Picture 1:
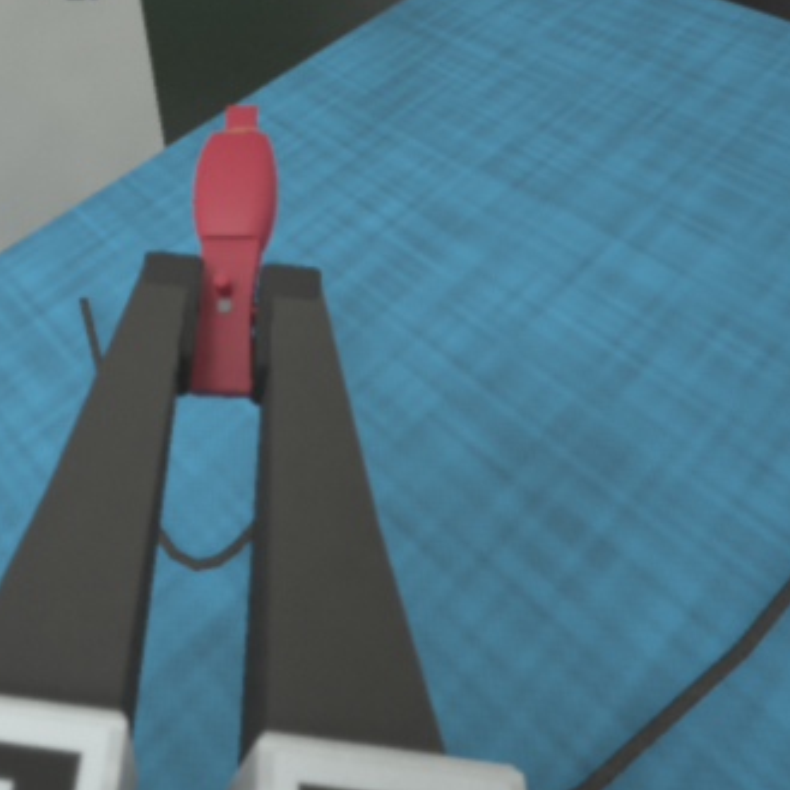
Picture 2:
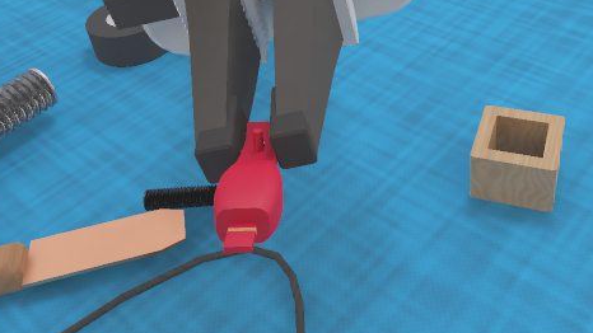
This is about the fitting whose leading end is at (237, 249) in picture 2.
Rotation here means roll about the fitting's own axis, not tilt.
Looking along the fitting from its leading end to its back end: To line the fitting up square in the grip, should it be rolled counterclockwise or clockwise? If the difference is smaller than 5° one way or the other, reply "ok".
counterclockwise
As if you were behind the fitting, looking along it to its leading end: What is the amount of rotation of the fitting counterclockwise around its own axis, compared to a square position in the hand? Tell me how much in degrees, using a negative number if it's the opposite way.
11
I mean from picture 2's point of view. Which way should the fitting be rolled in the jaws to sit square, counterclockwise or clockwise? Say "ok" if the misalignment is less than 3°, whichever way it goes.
counterclockwise
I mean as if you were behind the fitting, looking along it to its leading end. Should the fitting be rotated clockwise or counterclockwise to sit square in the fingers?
clockwise
